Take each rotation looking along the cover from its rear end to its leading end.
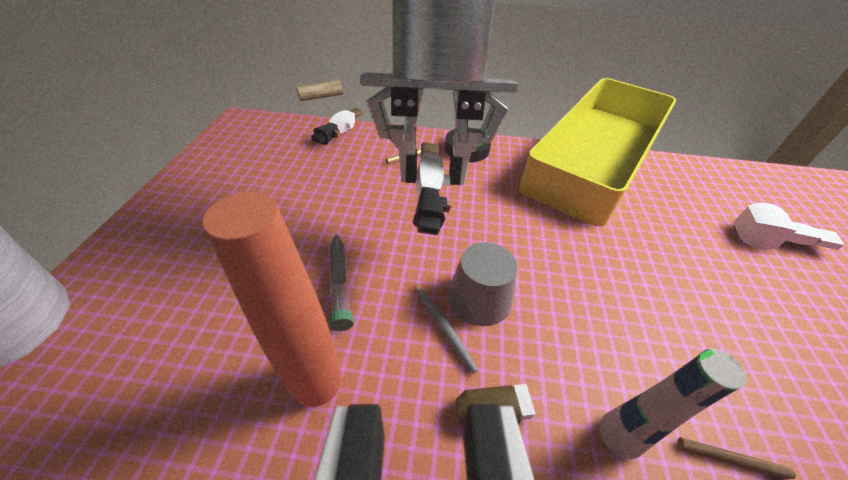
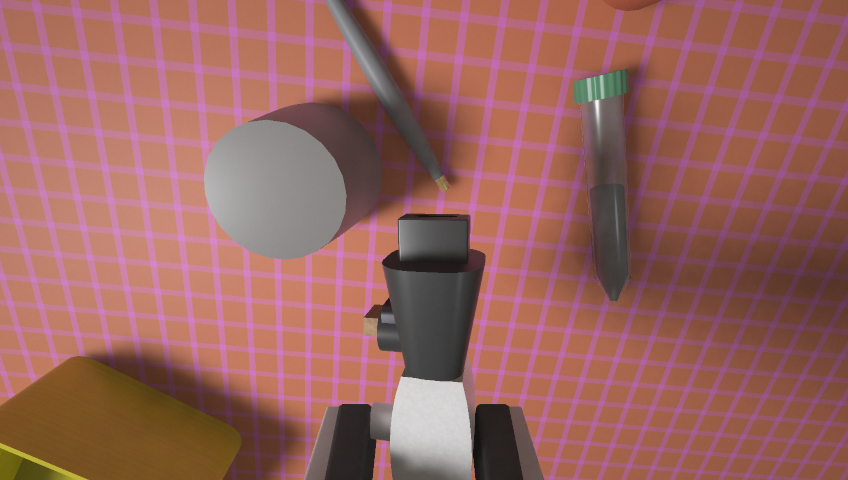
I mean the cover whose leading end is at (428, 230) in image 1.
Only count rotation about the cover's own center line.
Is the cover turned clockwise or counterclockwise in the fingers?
counterclockwise
